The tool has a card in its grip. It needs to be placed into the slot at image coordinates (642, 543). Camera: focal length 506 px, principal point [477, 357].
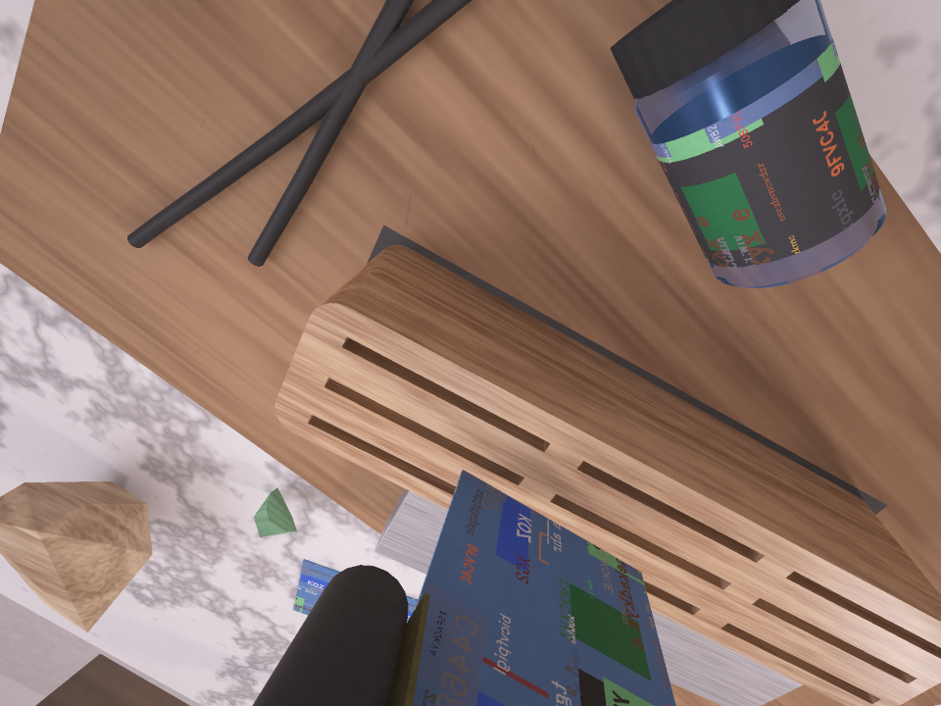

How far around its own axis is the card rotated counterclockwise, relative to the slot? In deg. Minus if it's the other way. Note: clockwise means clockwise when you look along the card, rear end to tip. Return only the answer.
0.1

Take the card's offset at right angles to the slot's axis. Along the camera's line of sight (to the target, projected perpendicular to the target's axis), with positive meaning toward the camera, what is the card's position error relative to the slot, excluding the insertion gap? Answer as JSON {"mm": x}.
{"mm": 13.6}

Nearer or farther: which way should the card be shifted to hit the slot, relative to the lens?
Farther

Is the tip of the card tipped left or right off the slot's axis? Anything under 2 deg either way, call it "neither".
neither

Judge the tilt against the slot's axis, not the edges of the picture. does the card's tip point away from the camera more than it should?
yes

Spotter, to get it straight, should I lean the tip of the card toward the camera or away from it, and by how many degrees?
Toward the camera, 10.1°

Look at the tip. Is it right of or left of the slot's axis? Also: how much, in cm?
Left, 2.28 cm

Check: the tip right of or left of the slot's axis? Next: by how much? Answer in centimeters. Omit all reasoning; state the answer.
Left, 2.28 cm

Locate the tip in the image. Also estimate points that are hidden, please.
[551, 521]

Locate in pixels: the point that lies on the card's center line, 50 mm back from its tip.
[553, 696]

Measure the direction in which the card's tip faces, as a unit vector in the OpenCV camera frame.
[0.13, -0.27, 0.95]

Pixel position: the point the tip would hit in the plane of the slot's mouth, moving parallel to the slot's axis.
[551, 510]

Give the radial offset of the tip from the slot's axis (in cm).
2.66 cm
